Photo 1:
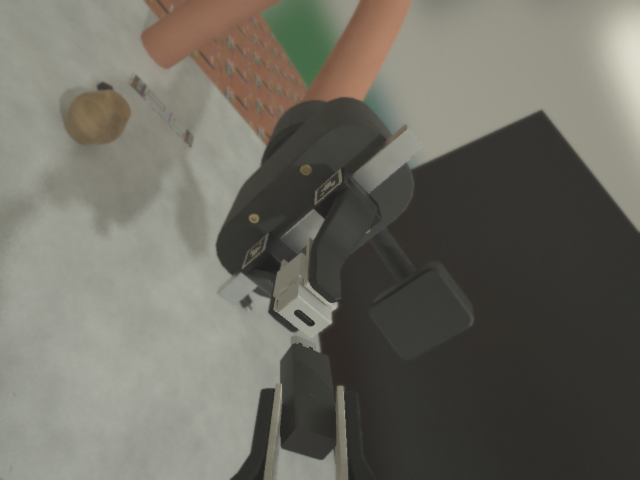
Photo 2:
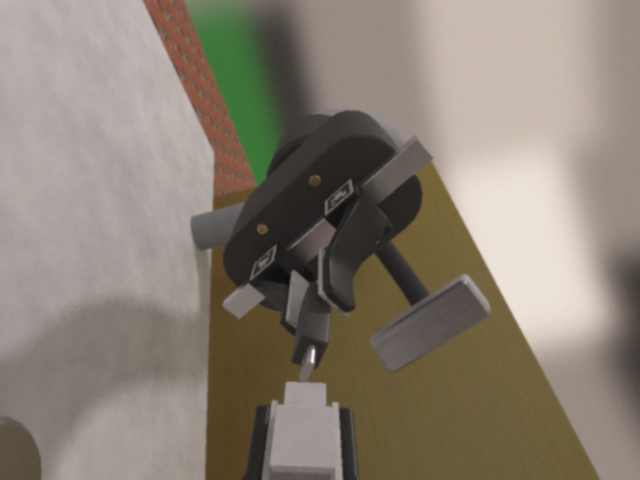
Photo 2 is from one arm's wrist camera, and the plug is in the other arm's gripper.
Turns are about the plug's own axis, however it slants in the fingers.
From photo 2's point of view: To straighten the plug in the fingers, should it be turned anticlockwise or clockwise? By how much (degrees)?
Clockwise, 29°
